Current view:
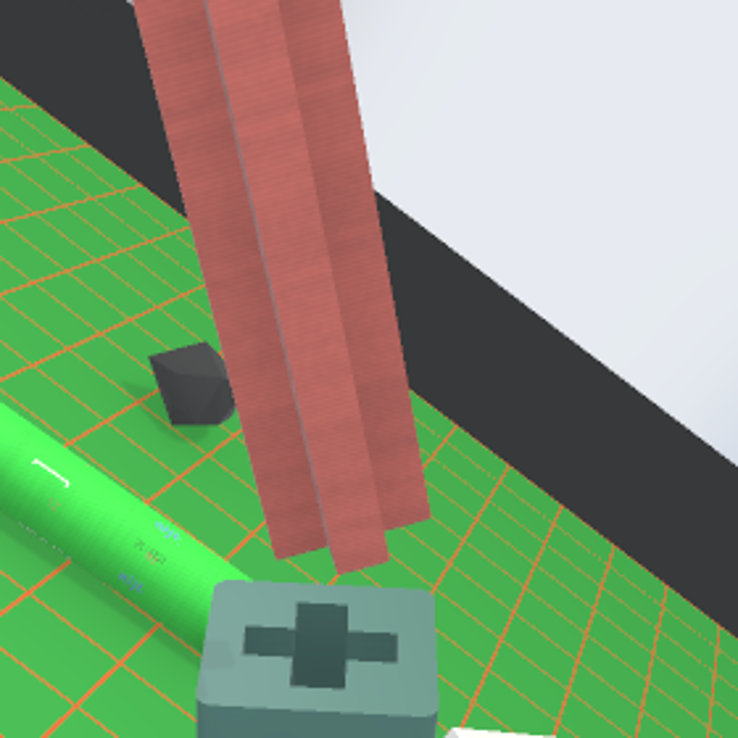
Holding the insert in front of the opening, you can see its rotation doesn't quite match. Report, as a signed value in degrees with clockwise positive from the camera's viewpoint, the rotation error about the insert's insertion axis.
-12 degrees
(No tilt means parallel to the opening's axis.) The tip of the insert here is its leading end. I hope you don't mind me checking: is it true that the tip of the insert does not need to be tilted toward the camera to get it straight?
No
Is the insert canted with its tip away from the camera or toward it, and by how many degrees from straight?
Tip away from the camera, 5°
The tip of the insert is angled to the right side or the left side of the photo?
It is angled to the right side.
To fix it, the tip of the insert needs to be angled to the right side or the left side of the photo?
It needs to be angled to the left side.
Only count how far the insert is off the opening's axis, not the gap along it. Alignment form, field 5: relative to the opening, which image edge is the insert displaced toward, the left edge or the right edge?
Right edge
